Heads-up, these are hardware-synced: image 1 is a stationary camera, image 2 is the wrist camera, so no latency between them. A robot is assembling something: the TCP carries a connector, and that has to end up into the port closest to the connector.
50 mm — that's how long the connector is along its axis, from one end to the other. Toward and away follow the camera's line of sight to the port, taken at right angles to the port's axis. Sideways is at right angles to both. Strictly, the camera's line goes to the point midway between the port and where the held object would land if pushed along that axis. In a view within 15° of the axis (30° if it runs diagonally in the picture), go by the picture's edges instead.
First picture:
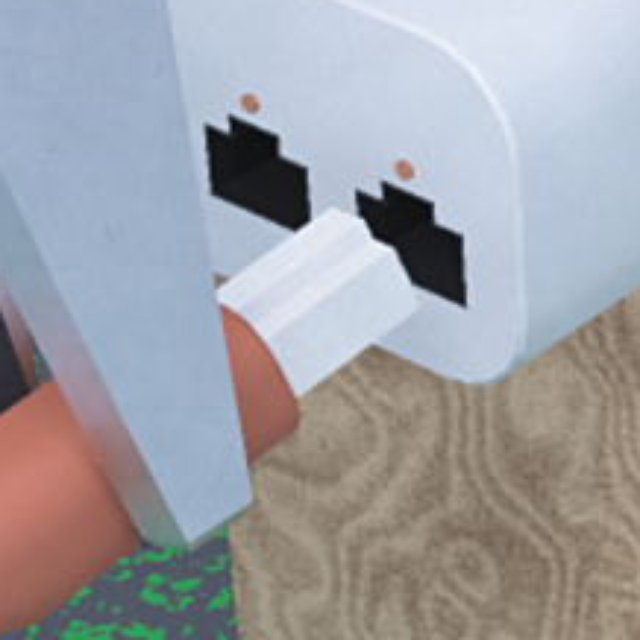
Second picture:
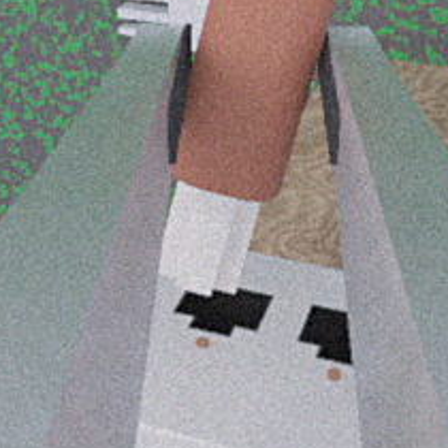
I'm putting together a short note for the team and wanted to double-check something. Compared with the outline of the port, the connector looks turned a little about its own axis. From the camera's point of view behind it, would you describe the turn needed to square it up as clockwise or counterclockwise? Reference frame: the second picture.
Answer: Clockwise
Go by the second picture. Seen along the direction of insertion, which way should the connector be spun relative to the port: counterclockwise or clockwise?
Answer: It should be spun clockwise.
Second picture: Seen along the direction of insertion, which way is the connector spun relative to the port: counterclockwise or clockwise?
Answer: It's spun counterclockwise.
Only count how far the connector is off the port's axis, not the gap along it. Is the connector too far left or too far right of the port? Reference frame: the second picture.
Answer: left
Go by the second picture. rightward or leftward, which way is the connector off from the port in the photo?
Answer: leftward
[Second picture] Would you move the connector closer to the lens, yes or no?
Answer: No
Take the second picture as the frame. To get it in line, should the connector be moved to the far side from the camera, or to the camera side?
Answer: To the far side from the camera, 2 mm.
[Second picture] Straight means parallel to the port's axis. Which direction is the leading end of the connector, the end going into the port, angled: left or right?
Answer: left
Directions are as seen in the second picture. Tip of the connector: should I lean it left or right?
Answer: Right.
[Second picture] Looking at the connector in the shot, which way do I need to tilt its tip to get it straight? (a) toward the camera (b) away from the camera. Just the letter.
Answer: b
